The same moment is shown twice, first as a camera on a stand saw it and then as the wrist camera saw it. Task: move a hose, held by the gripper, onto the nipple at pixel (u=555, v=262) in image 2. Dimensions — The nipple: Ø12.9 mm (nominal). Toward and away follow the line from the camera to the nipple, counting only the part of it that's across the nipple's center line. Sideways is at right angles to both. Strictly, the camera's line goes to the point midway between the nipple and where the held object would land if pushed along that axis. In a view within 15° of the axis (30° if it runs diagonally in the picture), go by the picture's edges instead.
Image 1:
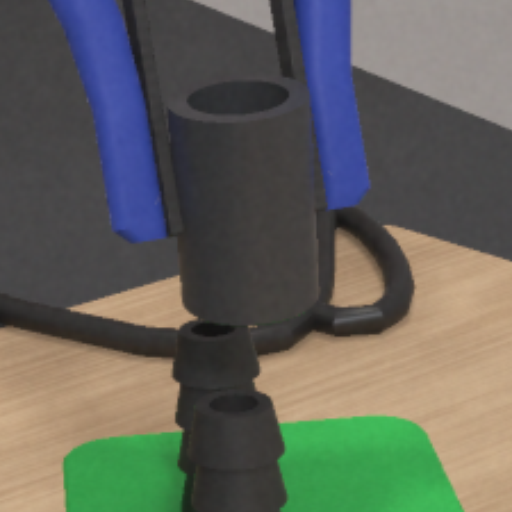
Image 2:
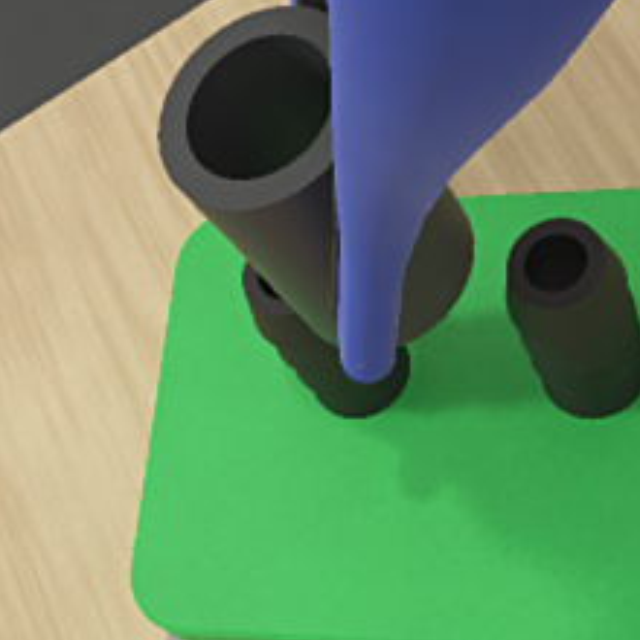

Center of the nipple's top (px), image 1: [213, 328]
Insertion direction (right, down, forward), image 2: [0.31, 0.27, 0.91]
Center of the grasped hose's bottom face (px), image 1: [250, 297]
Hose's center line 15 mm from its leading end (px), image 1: [244, 194]
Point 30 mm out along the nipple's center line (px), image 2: [494, 102]
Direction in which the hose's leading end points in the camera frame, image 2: [0.39, 0.29, 0.87]
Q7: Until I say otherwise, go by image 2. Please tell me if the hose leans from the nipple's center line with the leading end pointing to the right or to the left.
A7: Right
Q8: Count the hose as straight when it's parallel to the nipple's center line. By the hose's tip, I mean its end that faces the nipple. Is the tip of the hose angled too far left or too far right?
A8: Too far right
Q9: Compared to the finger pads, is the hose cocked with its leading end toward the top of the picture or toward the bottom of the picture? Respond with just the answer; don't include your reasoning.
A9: Down
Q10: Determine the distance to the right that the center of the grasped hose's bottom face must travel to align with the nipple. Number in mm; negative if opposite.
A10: 15
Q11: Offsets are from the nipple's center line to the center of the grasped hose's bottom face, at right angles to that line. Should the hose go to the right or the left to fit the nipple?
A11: It should go to the right.
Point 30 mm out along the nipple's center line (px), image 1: [201, 125]
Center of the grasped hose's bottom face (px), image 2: [384, 264]
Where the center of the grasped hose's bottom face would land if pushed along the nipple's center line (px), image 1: [253, 362]
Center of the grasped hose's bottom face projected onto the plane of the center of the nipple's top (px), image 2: [409, 304]
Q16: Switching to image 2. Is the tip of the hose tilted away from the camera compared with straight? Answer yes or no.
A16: no
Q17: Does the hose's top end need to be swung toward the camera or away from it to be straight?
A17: The top end needs to be swung toward the camera.
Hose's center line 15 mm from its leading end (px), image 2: [324, 189]
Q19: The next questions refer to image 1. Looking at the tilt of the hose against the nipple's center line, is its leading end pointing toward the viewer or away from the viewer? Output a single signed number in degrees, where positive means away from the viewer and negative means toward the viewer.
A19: 5.3
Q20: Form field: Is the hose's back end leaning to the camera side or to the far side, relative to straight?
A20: The back end leans 5.3° to the camera side.
